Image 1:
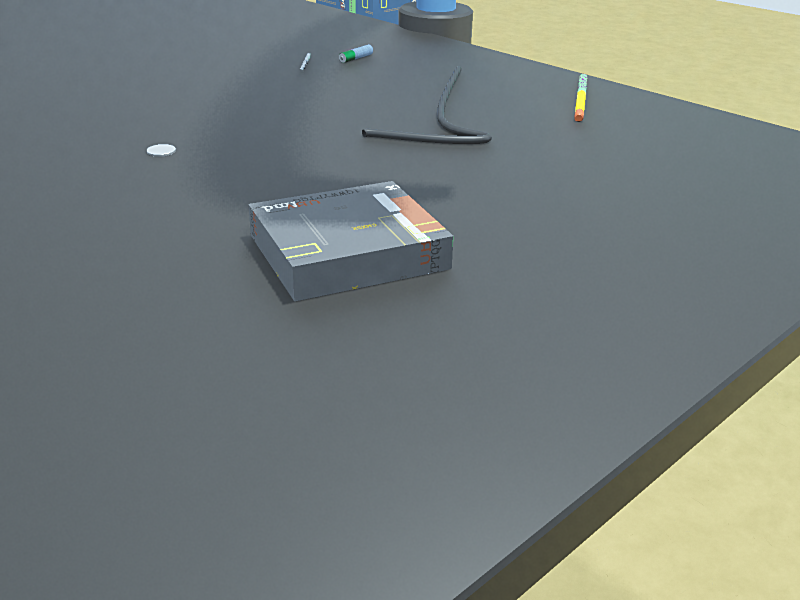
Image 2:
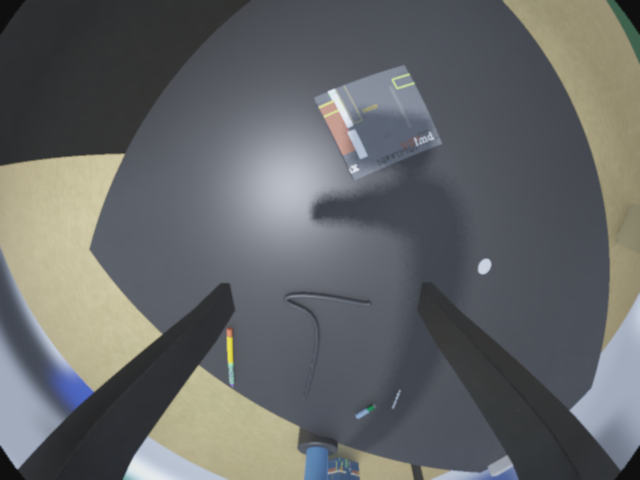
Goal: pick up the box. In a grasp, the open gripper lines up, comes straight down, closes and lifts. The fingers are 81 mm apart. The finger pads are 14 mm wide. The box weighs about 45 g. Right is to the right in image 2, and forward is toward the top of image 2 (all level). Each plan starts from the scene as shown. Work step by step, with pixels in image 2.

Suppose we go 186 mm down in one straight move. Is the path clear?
Path of the gripper's tip: [325, 300] to [327, 214]
Height above the table: 157 mm to -29 mm
After 158 mm, a finger hits the table at [366, 213].
Answer: No.

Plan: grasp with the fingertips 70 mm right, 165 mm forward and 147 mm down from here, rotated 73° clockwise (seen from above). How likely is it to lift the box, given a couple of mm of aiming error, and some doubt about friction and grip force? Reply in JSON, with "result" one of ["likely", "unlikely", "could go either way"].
Open fingertips: [382, 36] and [410, 101]
Their height above the table: 9 mm
Way in: a finger hits the box at [408, 100].
Answer: {"result": "unlikely"}
